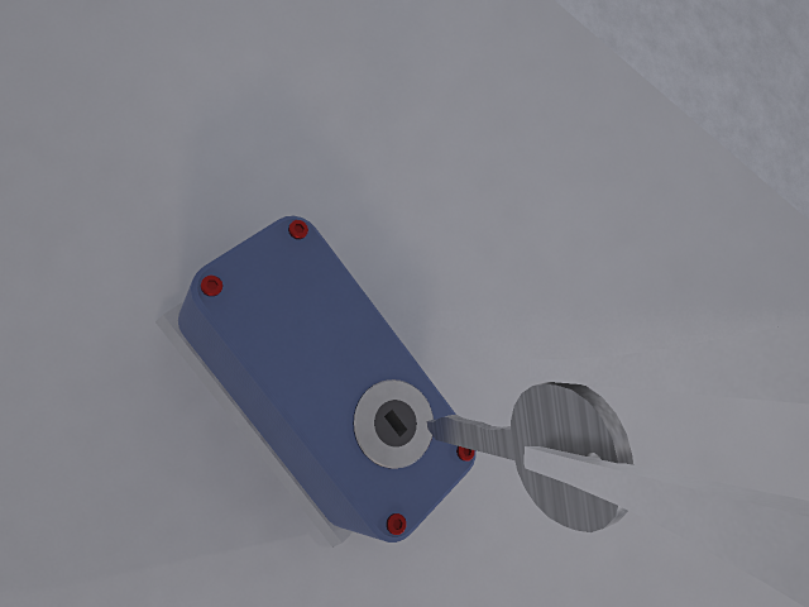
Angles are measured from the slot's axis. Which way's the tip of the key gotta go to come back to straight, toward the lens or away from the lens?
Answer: Away

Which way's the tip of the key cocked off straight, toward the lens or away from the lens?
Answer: Toward

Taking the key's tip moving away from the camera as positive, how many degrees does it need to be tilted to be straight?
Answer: 5°

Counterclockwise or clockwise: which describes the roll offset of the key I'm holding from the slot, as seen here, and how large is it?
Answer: Clockwise, 27°.

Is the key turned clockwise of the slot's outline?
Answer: Yes.

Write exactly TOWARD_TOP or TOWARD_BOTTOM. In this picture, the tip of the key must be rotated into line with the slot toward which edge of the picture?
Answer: TOWARD_BOTTOM

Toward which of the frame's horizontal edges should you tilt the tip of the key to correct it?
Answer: Toward the bottom edge

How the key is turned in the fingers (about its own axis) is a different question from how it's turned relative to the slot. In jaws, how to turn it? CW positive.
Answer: +14°

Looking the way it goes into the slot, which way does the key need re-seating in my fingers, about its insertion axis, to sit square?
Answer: Clockwise

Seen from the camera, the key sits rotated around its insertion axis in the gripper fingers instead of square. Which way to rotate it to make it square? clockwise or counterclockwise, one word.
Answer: clockwise

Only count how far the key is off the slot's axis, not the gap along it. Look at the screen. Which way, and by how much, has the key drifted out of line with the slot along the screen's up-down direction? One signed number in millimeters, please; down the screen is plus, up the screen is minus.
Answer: +1.3 mm

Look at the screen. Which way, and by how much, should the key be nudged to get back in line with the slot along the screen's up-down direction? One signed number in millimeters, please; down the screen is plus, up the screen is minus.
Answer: -1.3 mm

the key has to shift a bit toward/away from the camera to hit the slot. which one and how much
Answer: toward, 1.6 mm

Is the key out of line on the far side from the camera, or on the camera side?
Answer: On the far side from the camera, 1.6 mm.
